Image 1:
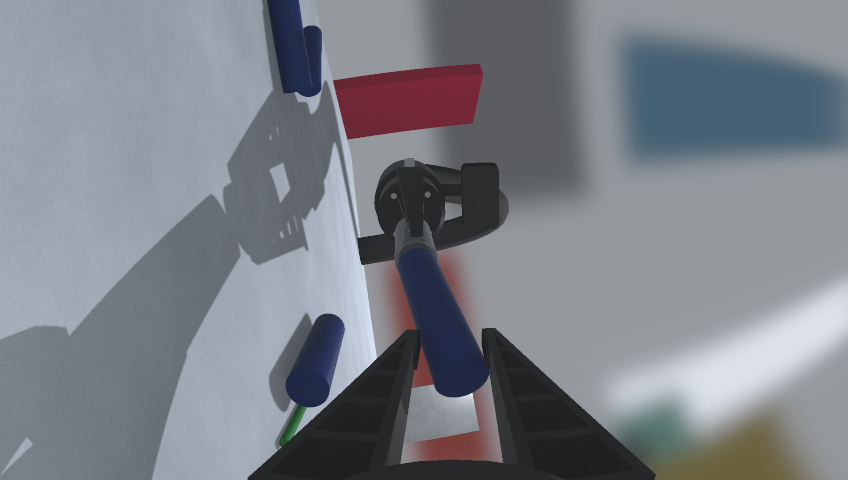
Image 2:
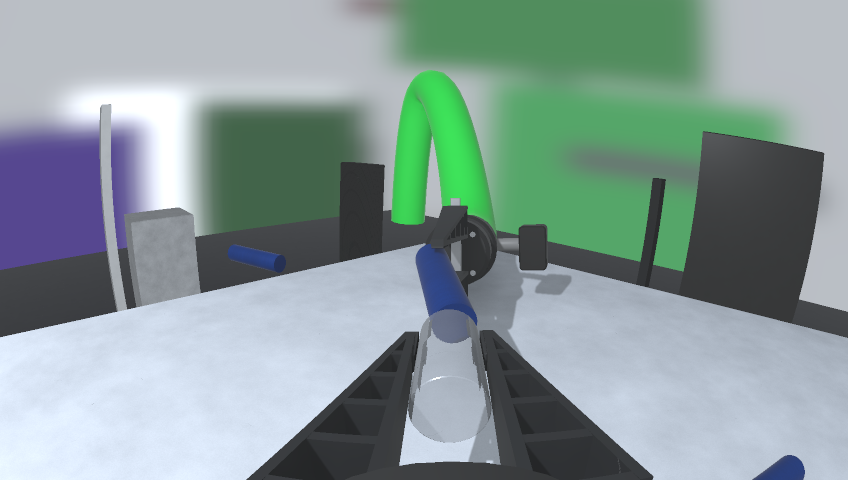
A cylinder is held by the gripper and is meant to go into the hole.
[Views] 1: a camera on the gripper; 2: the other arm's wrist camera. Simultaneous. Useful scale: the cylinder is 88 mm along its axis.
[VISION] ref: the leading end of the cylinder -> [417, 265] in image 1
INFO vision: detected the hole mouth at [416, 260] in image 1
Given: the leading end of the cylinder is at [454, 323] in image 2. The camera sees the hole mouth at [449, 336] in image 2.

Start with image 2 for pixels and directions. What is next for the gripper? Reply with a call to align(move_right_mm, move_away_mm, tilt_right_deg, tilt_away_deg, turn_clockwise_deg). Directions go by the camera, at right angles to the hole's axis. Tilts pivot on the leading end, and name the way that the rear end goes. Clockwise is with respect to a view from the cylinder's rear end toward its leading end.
align(-2.7, -0.2, 9, 8, 0)
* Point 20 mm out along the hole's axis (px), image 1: [417, 273]
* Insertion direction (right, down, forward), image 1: [-0.06, -0.30, 0.95]
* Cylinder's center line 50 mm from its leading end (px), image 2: [439, 281]
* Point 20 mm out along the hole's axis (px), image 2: [449, 320]
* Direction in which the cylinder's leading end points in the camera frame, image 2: [0.11, 0.31, -0.95]
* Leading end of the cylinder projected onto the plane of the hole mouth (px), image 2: [455, 336]
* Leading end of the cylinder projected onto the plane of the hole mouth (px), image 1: [415, 256]

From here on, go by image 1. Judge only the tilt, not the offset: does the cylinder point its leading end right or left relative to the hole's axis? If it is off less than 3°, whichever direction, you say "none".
Left
